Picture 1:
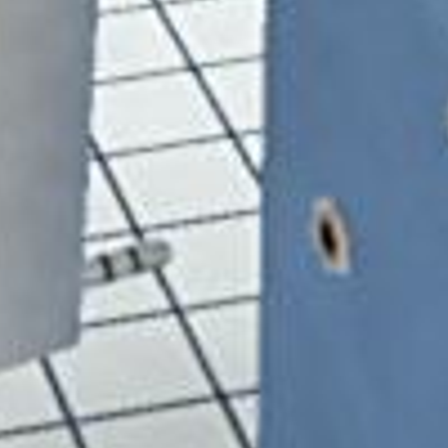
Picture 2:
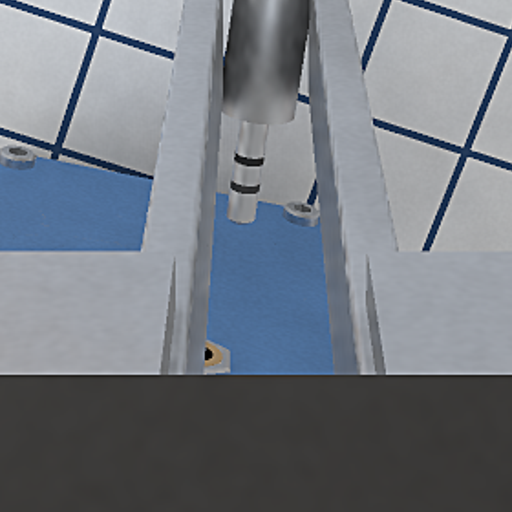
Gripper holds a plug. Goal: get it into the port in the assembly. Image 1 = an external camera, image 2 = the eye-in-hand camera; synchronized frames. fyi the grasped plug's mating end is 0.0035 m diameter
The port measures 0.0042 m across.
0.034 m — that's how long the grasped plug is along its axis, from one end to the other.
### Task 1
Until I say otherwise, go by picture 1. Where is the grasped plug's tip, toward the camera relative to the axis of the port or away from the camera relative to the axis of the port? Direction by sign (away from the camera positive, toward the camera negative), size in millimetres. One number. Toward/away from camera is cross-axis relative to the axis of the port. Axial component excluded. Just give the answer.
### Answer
-0.6

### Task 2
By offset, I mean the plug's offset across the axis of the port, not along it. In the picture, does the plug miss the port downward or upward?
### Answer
It misses upward in the picture.

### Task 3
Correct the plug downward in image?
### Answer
Yes

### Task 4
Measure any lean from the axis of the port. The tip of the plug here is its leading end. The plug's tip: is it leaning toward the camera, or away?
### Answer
away

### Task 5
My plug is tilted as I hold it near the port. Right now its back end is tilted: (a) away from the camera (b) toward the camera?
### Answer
b
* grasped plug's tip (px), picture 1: (167, 250)
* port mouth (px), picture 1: (327, 237)
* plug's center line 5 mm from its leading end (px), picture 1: (128, 261)
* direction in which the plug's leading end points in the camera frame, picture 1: [0.93, -0.26, 0.25]
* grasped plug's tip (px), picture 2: (239, 220)
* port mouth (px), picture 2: (196, 352)
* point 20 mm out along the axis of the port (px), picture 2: (230, 206)
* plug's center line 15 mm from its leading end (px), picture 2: (257, 103)
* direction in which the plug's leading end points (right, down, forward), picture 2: [-0.14, 0.96, 0.23]
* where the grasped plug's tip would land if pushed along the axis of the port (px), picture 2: (206, 364)
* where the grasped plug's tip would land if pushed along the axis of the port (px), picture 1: (323, 212)

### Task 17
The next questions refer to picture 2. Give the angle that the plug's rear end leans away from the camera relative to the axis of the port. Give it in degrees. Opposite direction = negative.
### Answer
-1
